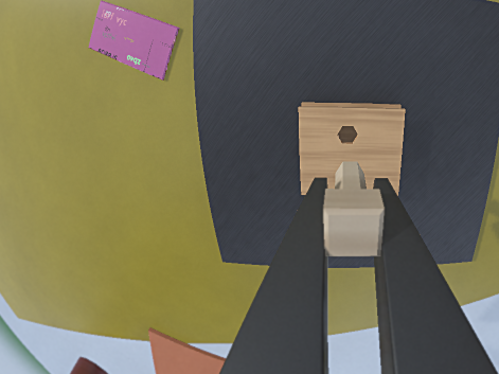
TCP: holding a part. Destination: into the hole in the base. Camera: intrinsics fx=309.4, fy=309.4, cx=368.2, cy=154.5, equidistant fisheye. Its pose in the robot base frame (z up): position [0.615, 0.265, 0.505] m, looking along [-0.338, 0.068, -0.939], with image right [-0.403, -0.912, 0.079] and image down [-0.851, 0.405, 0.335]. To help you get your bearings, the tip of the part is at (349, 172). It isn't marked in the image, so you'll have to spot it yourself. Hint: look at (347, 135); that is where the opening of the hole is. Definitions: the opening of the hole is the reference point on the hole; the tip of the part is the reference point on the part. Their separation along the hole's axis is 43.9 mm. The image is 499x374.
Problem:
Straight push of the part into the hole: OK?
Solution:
Yes. It's lined up and straight, so slide it straight in.
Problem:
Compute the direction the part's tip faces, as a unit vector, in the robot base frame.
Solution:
[0.00, 0.00, -1.00]
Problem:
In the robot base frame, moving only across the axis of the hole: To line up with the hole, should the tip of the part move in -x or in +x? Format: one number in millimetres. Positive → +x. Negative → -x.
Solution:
-0.1
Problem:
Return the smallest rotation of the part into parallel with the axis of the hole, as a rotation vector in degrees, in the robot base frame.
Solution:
[0, 0, 0]
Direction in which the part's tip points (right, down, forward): [-0.08, -0.33, 0.94]
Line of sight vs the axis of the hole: 16°
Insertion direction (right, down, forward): [-0.08, -0.34, 0.94]
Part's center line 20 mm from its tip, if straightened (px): (351, 202)
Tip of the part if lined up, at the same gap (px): (349, 172)
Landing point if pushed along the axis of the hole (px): (347, 134)
